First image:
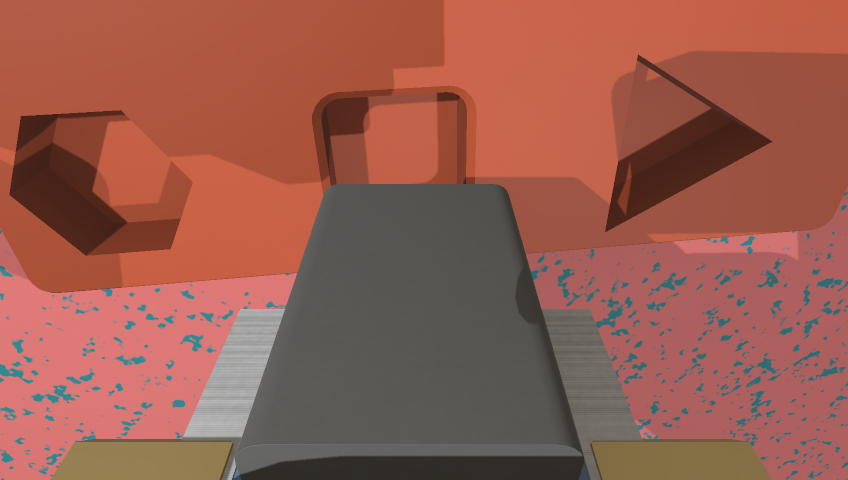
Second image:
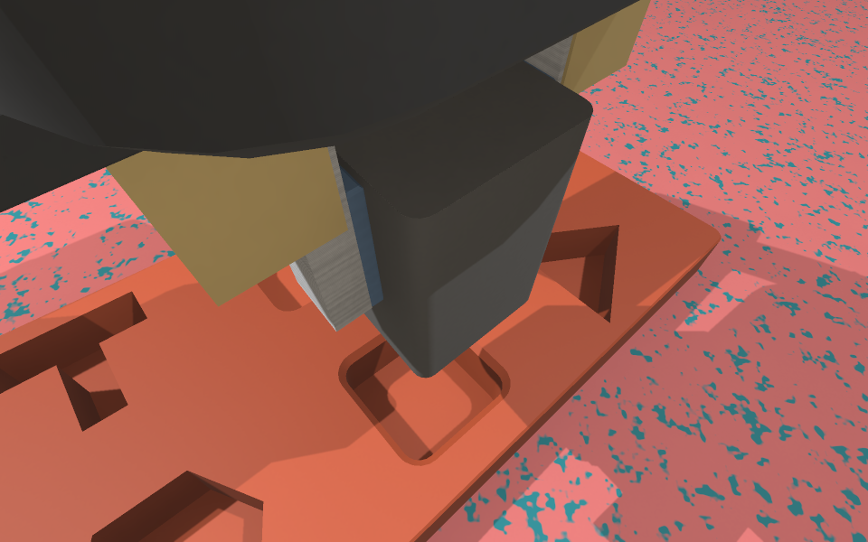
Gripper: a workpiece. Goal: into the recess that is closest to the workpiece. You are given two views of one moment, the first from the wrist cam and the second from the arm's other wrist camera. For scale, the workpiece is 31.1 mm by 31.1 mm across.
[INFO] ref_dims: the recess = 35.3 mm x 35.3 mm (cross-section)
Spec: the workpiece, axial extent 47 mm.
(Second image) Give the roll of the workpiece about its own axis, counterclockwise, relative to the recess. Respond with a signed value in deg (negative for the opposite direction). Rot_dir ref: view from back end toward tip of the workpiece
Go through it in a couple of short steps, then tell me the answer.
Across its tip, its midline runs from (376, 327) to (485, 250)
Matched to the recess, that would run from (377, 329) to (484, 249)
So it's rolled about 2° clockwise
So: -2
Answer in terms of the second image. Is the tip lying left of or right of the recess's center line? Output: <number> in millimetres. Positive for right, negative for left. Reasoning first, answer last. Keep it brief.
Tip at (433, 287), recess at (424, 376)
Gap along the axis ≈ 41.4 mm
Pushed straight in, it lands at (428, 375)
Its miss has a component of 3.5 px right
Scale that way ≈ 3.46 px/mm
Offset = 3.5 / 3.46 = 1.0 mm
So: +1.0
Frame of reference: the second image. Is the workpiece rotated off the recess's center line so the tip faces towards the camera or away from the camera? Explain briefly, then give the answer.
If it were straight, the workpiece would be seen about 38° from end-on
It's seen about 32° from end-on
Its back end leans 38 - 32 = 6° towards the camera, so its tip points away from the camera
So: Away
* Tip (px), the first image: (416, 259)
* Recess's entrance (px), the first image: (398, 167)
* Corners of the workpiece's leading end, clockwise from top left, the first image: (321, 183), (511, 183), (495, 321), (339, 321)
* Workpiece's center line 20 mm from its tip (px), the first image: (415, 340)
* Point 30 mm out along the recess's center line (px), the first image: (407, 226)
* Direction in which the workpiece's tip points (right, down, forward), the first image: [0.00, -0.57, 0.82]
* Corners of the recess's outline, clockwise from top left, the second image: (338, 369), (430, 306), (510, 382), (416, 466)
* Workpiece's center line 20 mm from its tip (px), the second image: (433, 229)
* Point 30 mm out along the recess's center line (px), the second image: (427, 317)
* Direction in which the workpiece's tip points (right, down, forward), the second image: [0.00, 0.56, 0.83]
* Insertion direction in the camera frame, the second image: [-0.04, 0.65, 0.76]
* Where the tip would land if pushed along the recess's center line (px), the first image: (402, 169)
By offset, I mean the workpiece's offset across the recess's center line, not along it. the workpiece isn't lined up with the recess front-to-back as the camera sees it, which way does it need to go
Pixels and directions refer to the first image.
forward, toward the camera
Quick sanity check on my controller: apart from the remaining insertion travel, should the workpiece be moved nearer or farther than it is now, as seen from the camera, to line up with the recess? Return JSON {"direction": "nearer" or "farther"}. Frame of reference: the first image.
{"direction": "nearer"}
